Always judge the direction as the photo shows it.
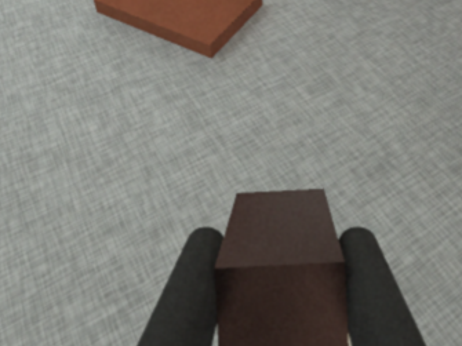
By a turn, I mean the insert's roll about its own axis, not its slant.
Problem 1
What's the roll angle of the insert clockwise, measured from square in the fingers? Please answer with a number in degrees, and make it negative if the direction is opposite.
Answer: -3
